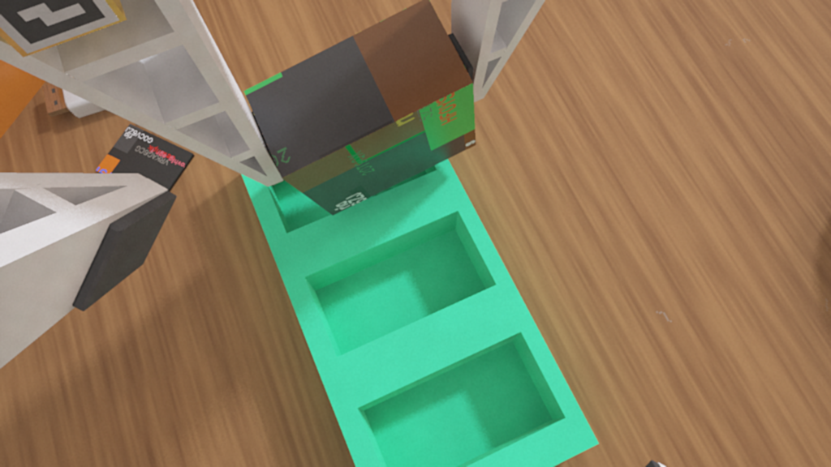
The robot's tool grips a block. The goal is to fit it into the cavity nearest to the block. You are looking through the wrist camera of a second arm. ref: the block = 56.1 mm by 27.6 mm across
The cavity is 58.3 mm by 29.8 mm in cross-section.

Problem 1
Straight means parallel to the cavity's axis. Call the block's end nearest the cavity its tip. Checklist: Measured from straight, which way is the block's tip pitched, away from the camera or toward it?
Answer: The tip is pitched 9° away from the camera.
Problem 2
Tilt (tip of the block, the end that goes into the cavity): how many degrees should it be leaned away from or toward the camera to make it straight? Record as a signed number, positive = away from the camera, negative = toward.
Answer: -9°
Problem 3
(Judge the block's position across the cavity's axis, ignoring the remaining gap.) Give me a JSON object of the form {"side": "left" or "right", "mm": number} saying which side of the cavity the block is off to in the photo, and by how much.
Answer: {"side": "right", "mm": 15.7}
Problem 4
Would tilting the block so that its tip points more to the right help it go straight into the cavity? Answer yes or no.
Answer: no
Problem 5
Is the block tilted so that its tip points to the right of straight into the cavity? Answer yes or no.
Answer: yes
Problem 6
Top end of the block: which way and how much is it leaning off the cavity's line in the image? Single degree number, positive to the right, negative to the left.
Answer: -8°
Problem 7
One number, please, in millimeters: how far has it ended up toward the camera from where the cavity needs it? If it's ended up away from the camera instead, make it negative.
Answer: -1.2 mm
